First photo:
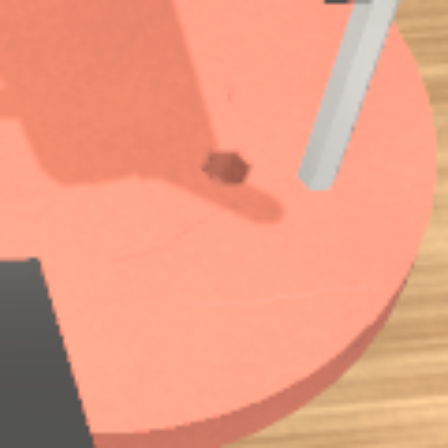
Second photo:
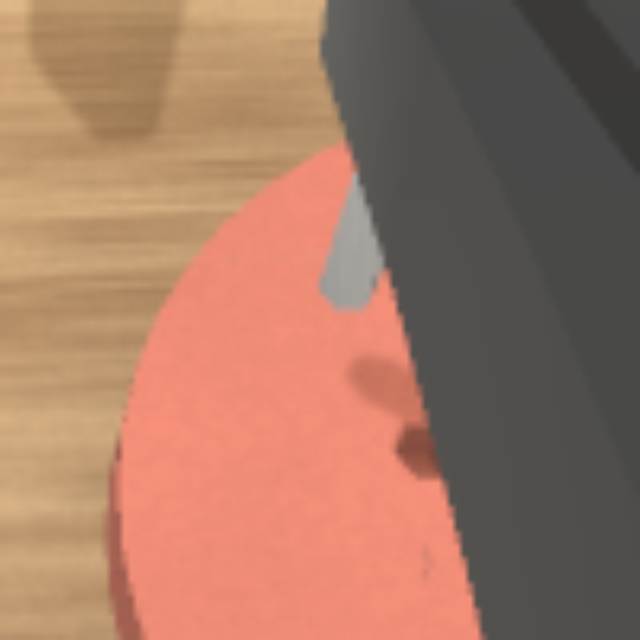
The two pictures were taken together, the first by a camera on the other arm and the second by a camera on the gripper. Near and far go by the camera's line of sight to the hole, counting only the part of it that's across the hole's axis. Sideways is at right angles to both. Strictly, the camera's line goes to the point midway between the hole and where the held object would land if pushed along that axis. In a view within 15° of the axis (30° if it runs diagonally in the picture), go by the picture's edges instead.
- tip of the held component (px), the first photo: (316, 177)
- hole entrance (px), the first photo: (227, 165)
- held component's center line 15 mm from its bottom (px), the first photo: (360, 50)
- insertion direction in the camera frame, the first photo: [-0.01, 0.51, 0.86]
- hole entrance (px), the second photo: (430, 449)
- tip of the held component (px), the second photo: (346, 290)
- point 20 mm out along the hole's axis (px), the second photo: (521, 247)
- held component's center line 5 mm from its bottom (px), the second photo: (363, 239)
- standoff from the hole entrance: 0.64 cm
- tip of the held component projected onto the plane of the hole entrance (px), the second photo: (323, 352)
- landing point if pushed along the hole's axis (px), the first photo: (301, 225)
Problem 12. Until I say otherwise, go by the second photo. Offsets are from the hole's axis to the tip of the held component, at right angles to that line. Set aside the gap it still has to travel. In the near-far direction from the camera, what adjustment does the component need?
Move it nearer the camera.
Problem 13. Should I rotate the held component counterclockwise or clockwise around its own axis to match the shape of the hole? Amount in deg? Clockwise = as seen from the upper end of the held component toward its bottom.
Hard to tell from this view: somewhere between 15.0 degrees clockwise and 13.0 degrees counterclockwise. I'd look again from closer, or from another side.
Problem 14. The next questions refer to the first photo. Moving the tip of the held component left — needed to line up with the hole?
yes
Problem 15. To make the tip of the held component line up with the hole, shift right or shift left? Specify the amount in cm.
left, 0.70 cm
